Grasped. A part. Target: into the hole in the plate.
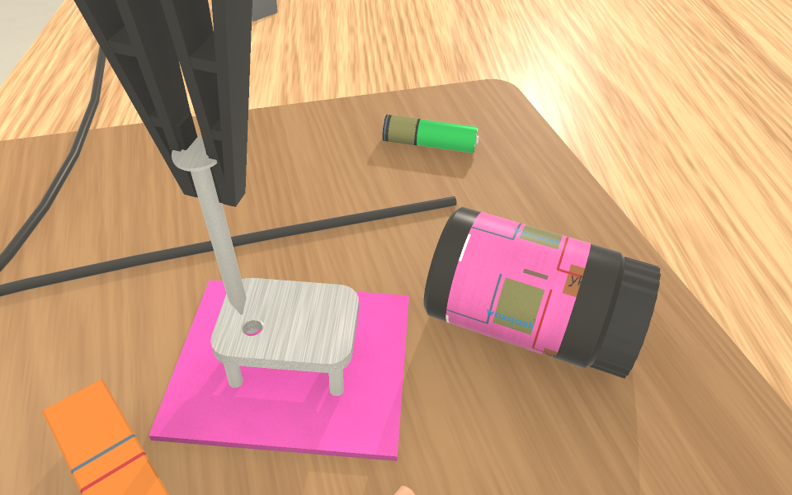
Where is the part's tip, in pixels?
[241, 313]

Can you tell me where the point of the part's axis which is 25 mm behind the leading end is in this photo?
[228, 265]

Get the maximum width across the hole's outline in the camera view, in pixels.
20

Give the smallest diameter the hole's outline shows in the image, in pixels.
15

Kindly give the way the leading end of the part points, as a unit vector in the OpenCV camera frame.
[-0.02, 0.67, 0.74]

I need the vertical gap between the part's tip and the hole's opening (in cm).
0.94

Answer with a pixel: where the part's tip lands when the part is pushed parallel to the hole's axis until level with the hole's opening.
[245, 331]

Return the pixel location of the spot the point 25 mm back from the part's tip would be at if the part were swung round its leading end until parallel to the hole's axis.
[230, 261]

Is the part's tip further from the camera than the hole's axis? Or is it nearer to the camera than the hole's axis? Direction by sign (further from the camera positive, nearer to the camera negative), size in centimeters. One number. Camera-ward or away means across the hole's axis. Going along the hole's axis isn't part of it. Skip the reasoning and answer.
-0.13

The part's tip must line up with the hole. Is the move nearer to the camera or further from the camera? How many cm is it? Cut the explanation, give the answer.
0.13 cm further

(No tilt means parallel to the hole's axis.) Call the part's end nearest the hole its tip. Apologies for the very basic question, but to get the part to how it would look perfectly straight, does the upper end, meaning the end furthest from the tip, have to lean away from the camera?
Yes

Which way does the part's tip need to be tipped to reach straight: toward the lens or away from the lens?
Toward the lens, by 3°.

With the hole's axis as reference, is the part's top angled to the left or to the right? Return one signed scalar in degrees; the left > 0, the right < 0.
2

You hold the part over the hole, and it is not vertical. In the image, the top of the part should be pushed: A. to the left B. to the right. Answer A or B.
B
